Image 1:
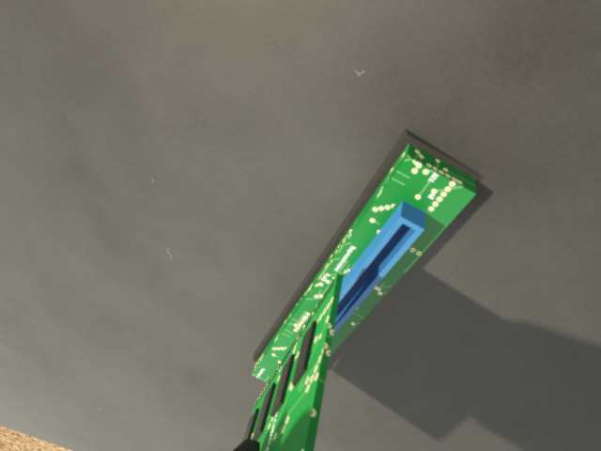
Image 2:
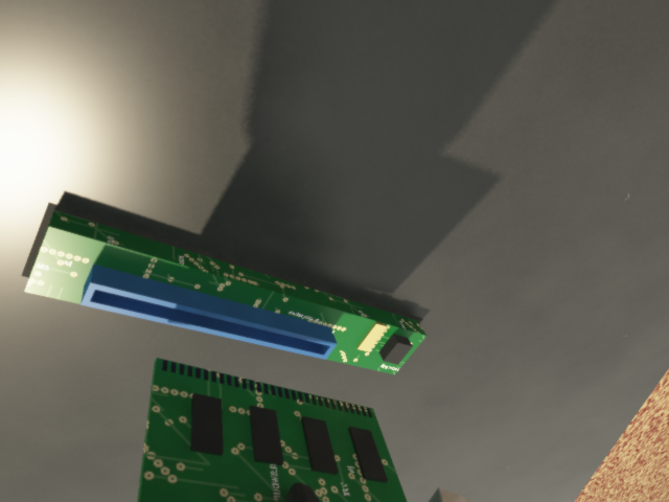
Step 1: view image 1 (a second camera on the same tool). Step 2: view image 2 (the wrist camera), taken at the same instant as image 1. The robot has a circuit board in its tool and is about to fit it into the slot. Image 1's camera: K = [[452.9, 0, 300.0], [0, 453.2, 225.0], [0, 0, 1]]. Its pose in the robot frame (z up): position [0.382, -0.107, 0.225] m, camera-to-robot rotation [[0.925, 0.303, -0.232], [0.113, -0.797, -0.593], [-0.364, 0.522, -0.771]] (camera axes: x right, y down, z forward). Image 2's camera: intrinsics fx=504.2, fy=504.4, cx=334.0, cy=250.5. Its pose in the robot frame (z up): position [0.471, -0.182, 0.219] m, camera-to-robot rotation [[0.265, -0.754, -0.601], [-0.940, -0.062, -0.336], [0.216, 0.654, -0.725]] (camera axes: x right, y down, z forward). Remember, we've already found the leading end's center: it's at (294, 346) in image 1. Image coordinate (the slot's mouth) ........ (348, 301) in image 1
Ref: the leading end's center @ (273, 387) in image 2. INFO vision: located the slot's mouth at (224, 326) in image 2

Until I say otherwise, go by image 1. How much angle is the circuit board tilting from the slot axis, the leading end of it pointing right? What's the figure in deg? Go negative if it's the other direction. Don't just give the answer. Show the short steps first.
Leading end at (294, 346)
30 mm back along its center line: (269, 441)
If it were straight, that would be at (260, 444)
The difference has a component of 7.9 px right
At about 4.21 px/mm, that's 7.9 / 4.21 = 1.9 mm
Its rear end leans asin(1.9 / 30) = 4° that way, so its leading end points left
Answer: -4
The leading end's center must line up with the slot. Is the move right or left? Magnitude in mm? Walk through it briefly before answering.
Leading end at (294, 346), slot at (348, 301)
Gap along the axis ≈ 10.3 mm
Pushed straight in, it lands at (303, 319)
Its miss has a component of 37.9 px left
Scale that way ≈ 3.38 px/mm
Offset = 37.9 / 3.38 = 11.2 mm
Answer: right, 11.2 mm
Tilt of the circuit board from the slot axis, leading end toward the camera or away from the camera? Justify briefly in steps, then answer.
If it were straight, the circuit board would be seen about 54° from end-on
It's seen about 49° from end-on
Its rear end leans 54 - 49 = 5° toward the camera, so its leading end points away from the camera
Answer: away
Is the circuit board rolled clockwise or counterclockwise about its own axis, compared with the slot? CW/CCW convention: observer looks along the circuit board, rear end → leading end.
counterclockwise
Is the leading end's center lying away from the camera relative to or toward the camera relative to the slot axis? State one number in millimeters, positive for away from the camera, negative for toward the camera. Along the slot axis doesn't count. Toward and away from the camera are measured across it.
13.8
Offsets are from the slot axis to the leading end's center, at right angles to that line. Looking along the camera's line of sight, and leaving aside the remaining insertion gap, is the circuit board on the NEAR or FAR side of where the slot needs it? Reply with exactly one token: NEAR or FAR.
FAR
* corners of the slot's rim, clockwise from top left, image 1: (402, 223), (415, 230), (308, 357), (298, 352)
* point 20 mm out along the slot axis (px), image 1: (334, 357)
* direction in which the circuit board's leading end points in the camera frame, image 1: [0.18, -0.53, 0.83]
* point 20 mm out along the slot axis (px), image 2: (234, 387)
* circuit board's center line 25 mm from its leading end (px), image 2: (286, 469)
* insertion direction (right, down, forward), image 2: [-0.28, -0.56, 0.78]
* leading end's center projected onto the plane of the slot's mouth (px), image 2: (267, 358)
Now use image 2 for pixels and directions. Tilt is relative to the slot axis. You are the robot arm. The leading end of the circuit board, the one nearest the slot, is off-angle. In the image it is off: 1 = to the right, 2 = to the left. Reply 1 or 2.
1
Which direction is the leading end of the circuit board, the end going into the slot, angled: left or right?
right
